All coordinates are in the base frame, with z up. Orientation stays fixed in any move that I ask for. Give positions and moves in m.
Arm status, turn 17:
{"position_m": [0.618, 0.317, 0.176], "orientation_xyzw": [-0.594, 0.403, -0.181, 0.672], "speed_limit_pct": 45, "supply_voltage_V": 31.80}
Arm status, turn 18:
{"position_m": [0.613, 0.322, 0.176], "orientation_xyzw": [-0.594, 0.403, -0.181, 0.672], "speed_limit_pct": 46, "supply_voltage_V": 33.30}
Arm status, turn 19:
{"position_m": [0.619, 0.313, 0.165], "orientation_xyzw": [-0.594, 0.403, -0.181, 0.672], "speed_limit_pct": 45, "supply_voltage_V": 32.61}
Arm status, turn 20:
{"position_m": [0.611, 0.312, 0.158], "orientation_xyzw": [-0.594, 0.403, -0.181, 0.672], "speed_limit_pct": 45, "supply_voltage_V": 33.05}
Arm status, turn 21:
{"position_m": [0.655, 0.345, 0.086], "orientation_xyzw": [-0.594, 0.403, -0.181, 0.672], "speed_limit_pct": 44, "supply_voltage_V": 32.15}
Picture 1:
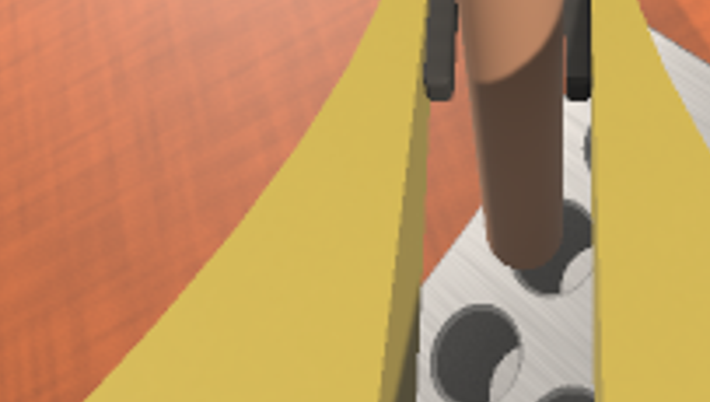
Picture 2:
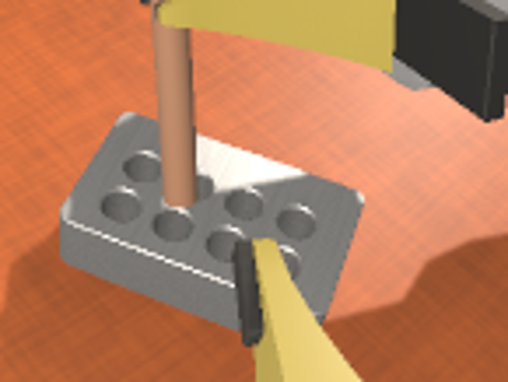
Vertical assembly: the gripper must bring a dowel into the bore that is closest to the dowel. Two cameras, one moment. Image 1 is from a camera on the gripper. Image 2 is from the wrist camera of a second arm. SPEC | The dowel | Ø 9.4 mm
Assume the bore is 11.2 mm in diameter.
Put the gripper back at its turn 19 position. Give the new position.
[0.619, 0.313, 0.165]
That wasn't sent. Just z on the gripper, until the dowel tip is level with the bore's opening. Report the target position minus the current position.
[0.000, 0.000, -0.011]
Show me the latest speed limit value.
44%
